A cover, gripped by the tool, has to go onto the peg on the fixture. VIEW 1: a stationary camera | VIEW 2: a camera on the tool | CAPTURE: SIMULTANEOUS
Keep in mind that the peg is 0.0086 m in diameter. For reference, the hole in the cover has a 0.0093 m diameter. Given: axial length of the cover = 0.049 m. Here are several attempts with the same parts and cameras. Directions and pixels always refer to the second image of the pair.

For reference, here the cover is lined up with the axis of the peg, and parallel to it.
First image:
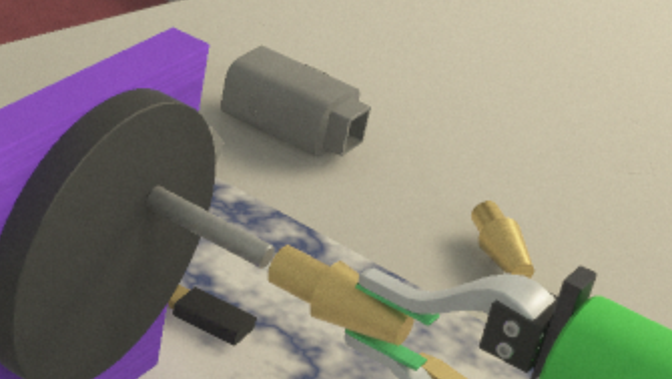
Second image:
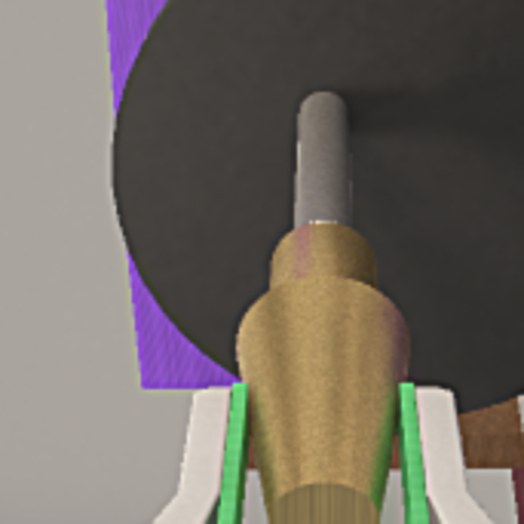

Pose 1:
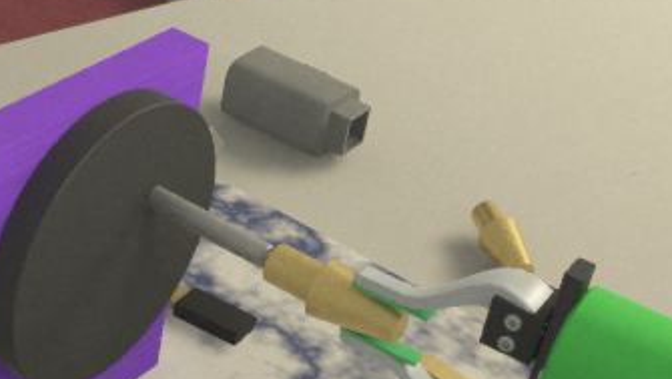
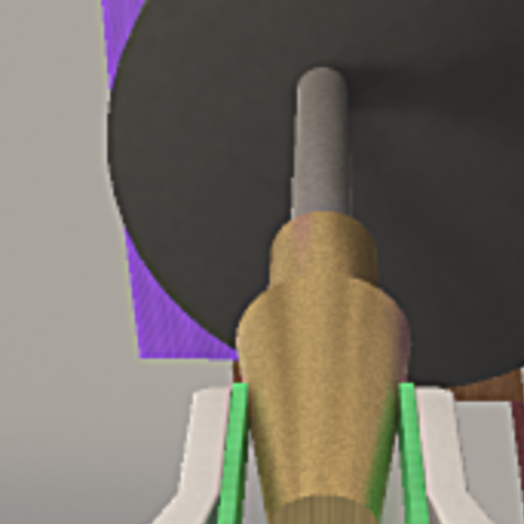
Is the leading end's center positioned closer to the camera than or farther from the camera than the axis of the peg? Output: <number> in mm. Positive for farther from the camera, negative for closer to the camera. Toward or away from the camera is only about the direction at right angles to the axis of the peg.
0

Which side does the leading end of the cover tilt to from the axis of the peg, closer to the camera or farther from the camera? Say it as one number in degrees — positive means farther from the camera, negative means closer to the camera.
0.0

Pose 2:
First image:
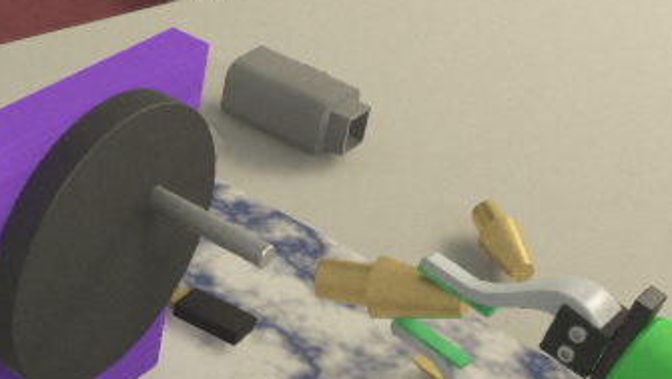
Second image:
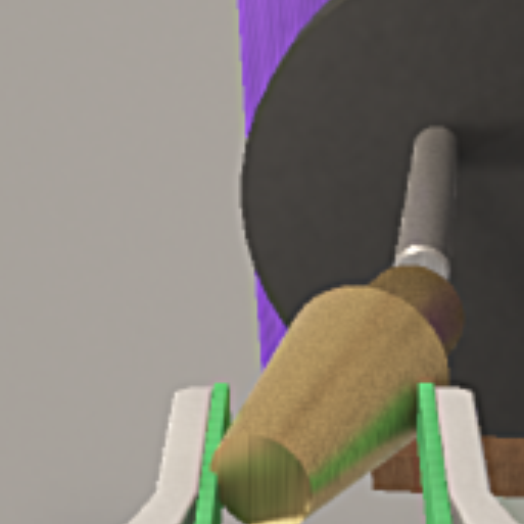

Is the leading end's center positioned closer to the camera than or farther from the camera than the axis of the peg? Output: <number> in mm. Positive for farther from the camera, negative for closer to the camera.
-4

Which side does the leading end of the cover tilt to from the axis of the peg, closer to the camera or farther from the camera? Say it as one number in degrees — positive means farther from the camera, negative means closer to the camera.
9.3

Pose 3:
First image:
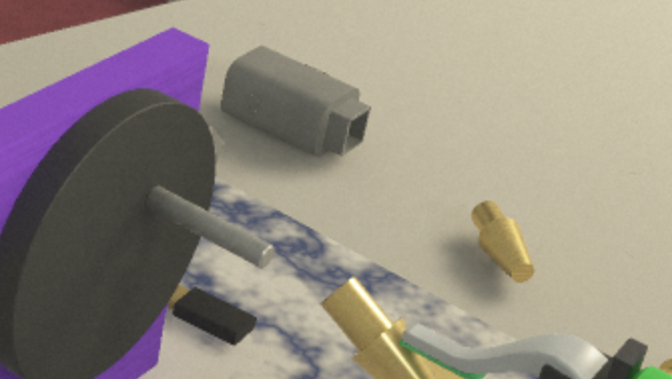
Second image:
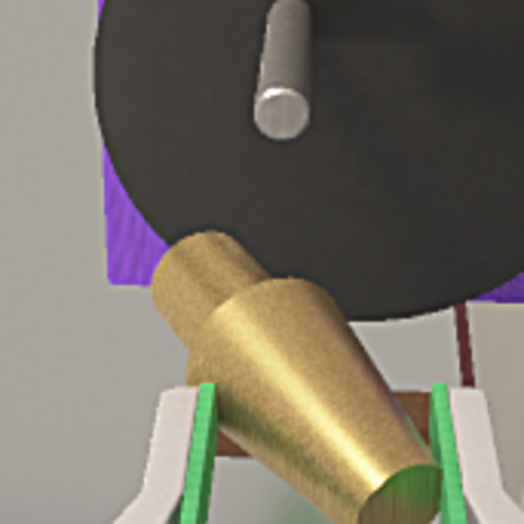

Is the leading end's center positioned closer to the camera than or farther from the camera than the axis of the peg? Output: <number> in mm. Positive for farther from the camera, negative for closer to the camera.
11

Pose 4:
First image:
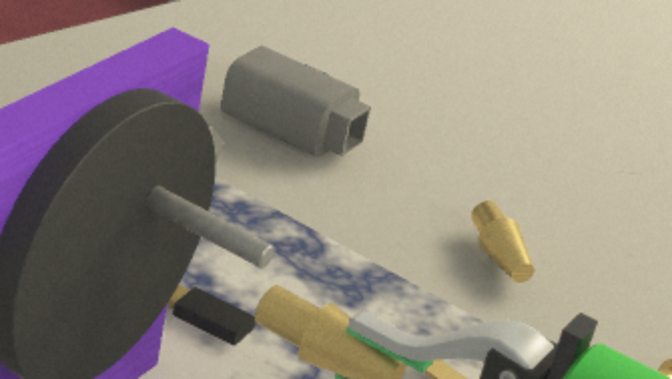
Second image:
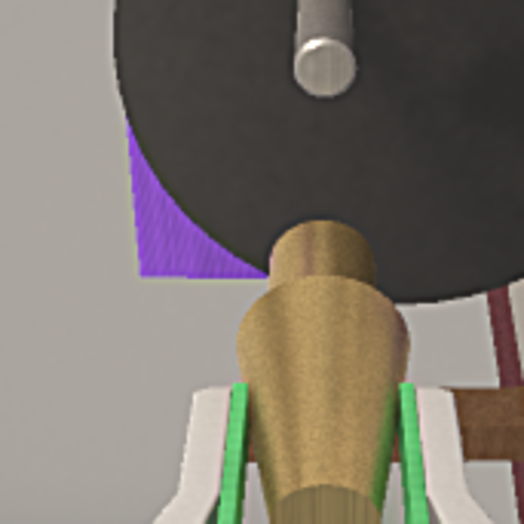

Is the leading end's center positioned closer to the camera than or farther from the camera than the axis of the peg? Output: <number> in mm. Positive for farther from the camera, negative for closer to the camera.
22

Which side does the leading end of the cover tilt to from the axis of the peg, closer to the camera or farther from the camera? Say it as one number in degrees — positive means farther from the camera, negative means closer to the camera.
-0.6

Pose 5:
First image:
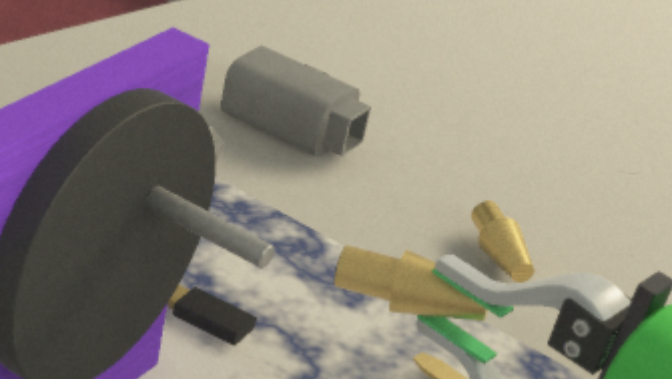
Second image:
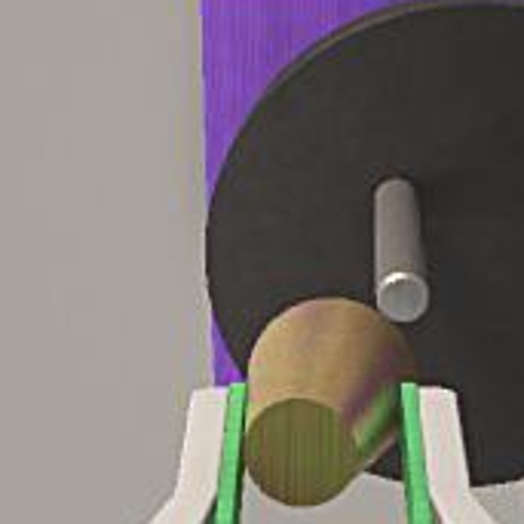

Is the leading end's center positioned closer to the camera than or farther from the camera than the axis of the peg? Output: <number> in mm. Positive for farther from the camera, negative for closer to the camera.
-4

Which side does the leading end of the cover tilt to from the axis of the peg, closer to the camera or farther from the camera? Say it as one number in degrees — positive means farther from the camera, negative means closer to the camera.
15.8
